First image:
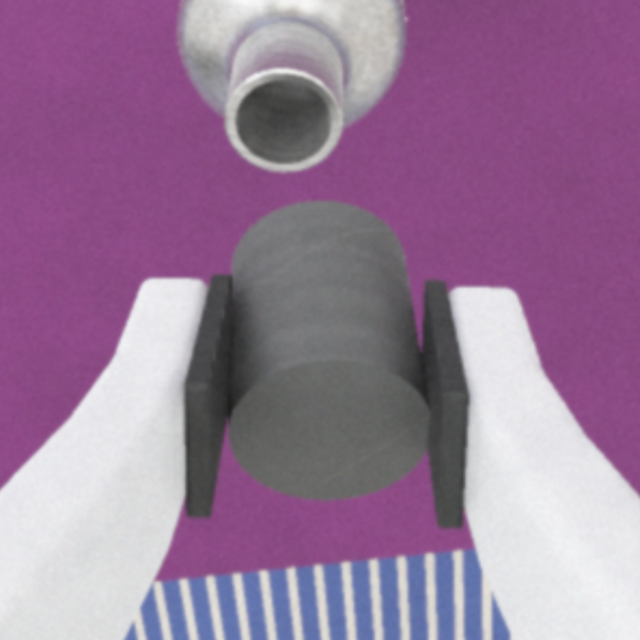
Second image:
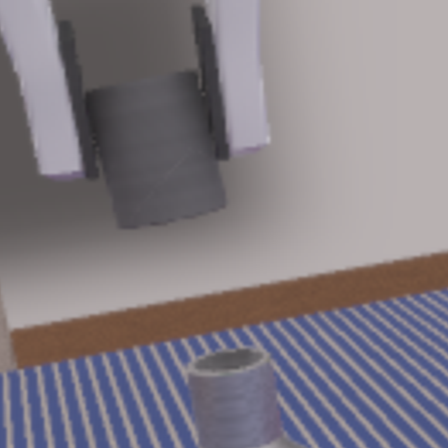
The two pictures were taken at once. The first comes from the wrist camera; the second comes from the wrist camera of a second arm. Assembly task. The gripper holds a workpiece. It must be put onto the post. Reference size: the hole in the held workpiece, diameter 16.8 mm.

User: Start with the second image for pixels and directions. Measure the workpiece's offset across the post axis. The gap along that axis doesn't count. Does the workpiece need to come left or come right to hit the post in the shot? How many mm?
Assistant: Right, 5.4 mm
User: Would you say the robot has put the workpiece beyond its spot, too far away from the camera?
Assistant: Yes
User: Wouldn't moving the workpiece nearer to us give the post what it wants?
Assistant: Yes
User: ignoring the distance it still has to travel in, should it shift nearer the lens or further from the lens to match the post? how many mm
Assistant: nearer the lens, 3.6 mm
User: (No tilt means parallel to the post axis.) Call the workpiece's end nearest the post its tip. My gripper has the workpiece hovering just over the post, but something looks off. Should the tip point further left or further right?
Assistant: Further left.
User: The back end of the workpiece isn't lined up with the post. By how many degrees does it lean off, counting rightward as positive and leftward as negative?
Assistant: -4°
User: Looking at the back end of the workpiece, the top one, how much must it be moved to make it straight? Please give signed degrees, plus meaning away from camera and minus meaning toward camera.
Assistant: -5°
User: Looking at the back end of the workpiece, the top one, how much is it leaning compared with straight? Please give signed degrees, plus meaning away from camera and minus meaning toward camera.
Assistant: +5°
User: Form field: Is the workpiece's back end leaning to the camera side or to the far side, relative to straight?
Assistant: The back end leans 5° to the far side.
